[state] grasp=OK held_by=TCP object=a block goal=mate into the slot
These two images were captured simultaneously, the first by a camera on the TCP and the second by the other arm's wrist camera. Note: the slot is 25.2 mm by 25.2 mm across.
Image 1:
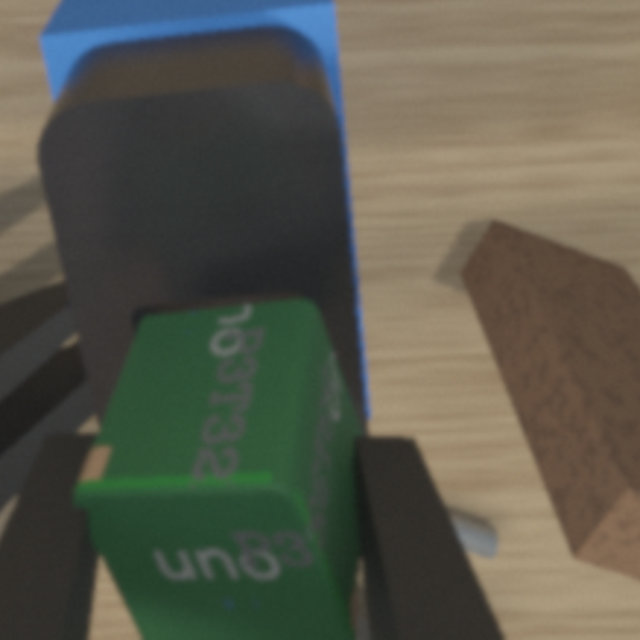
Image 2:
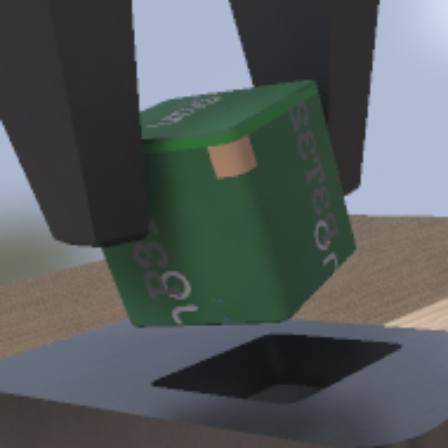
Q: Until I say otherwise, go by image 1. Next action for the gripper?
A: Tilt the block's tail end 11 degrees right, pivoting on its leading end. Roll it 12 degrees clockwise, as seen from its tail end. Shift the block 3.5 mm left and 8.1 mm to the far side. Then guide it straight in.
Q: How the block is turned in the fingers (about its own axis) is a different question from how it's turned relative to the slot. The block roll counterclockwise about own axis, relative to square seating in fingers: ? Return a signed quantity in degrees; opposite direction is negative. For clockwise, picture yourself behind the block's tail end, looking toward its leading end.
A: 19
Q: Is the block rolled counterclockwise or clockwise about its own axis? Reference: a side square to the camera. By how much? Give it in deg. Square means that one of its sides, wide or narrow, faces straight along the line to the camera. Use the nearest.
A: Counterclockwise, 27 degrees
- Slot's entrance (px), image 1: (227, 367)
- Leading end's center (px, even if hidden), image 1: (252, 378)
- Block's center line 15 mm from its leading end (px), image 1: (229, 491)
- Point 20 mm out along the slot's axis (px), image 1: (225, 505)
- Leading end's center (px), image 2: (249, 286)
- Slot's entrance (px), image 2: (280, 364)
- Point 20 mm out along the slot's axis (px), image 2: (257, 214)
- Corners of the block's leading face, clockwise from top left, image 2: (130, 327), (219, 257), (357, 248), (286, 322)
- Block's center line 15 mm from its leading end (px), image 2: (215, 181)
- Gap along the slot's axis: 9.3 mm
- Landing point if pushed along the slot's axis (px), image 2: (259, 350)
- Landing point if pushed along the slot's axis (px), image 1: (250, 323)
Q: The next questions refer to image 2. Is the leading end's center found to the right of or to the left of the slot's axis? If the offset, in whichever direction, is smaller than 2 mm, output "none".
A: Left
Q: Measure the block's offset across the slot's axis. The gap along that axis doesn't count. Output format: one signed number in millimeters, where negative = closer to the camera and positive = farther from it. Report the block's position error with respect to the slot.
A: 8.4
